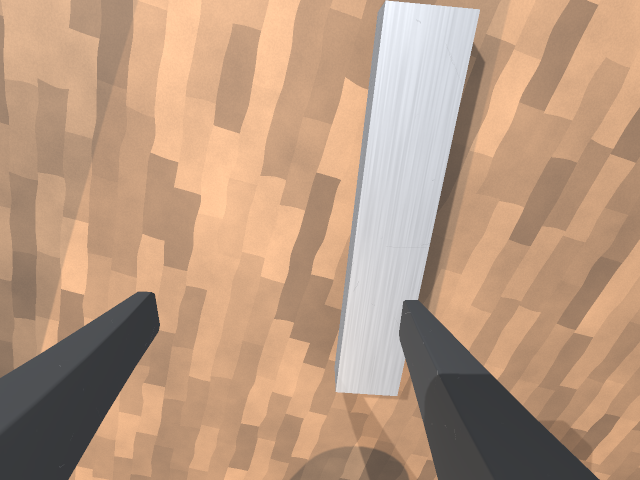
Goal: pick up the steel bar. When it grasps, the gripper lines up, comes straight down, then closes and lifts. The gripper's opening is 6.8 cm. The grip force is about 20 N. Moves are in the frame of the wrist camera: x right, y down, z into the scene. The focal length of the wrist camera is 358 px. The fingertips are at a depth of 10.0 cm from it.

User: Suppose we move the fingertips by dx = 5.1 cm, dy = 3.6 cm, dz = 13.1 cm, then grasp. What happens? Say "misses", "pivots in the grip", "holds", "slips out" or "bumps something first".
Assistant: pivots in the grip
